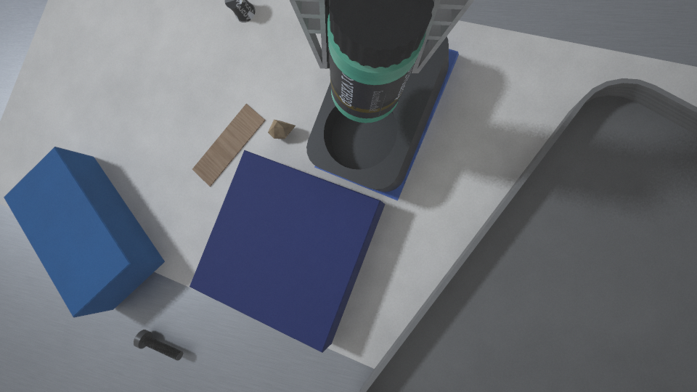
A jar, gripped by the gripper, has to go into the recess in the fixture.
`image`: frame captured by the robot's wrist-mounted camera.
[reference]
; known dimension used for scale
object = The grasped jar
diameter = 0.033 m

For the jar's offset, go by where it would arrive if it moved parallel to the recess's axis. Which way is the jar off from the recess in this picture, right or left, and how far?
Right, 9.0 mm
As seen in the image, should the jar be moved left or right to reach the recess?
Left
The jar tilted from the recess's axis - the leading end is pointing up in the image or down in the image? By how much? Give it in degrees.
down, 4°
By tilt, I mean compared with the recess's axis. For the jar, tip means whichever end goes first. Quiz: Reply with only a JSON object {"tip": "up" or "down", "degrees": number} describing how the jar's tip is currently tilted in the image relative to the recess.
{"tip": "down", "degrees": 4}
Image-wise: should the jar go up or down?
Down
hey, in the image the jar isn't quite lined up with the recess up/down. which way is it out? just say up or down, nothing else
up
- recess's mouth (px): (359, 131)
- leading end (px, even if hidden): (365, 90)
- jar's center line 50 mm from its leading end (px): (374, 36)
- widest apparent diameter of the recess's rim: 76 px
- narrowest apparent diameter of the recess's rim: 72 px
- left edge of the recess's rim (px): (323, 133)
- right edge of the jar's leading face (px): (395, 91)
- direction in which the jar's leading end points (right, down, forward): [-0.02, 0.11, 0.99]
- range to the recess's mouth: 21.5 cm
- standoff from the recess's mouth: 26.5 mm
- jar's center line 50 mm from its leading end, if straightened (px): (336, 48)
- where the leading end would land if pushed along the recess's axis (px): (375, 105)
